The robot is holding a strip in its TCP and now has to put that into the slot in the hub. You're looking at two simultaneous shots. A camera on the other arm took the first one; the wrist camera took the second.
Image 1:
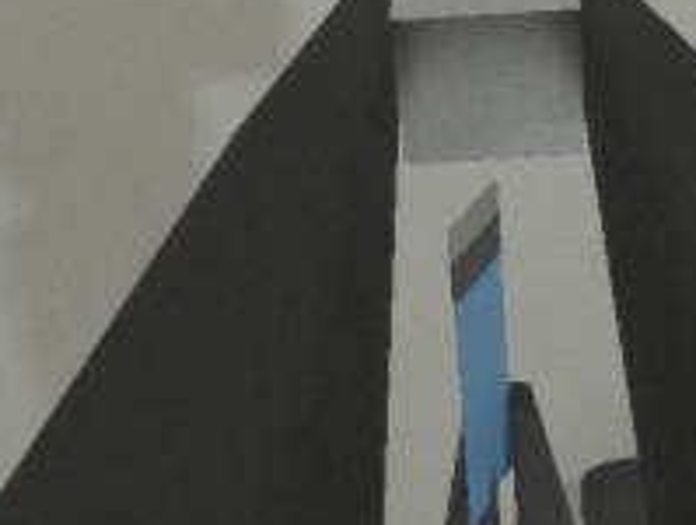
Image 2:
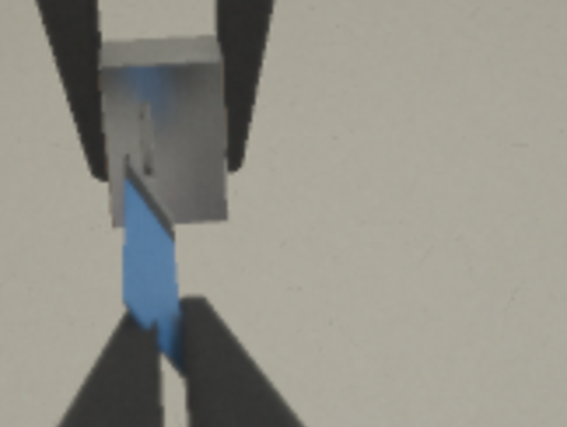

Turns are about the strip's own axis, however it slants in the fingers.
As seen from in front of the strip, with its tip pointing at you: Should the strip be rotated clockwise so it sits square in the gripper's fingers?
no
